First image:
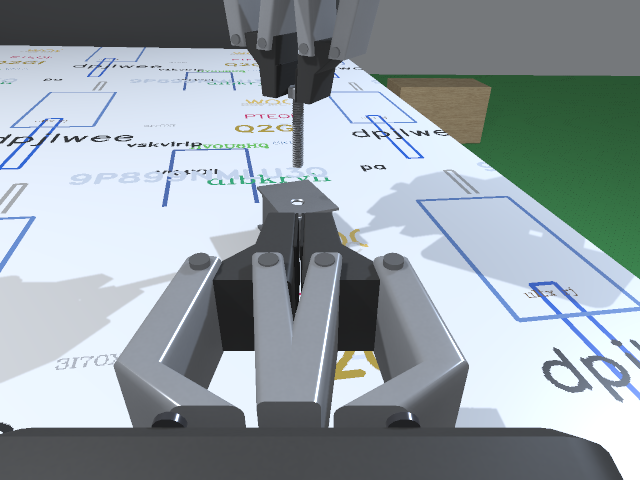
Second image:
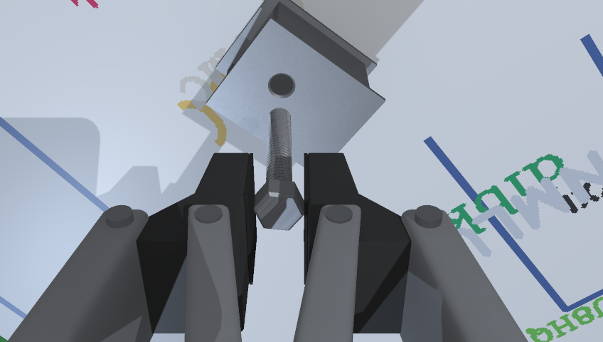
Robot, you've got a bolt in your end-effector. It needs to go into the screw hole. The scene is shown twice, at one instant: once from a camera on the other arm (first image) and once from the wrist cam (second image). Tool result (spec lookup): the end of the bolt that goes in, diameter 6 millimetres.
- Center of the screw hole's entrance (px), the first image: (297, 201)
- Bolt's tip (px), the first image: (297, 166)
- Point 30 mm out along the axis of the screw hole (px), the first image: (299, 150)
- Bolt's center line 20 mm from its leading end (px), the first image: (297, 129)
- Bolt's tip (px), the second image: (279, 117)
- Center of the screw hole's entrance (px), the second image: (281, 85)
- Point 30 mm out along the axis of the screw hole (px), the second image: (278, 138)
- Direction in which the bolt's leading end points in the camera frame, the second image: [-0.02, -0.54, 0.84]
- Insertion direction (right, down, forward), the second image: [0.00, -0.54, 0.84]
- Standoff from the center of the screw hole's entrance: 21.3 mm
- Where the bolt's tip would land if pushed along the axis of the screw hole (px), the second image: (281, 81)
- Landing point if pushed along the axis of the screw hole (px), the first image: (296, 202)
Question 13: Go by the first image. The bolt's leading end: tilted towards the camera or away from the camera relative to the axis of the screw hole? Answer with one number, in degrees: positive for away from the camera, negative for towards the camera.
-1
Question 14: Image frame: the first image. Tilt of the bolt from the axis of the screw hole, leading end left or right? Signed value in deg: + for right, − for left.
1
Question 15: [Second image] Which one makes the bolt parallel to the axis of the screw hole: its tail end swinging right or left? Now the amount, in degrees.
1° left
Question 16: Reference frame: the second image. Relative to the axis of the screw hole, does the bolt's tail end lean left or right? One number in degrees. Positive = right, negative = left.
1
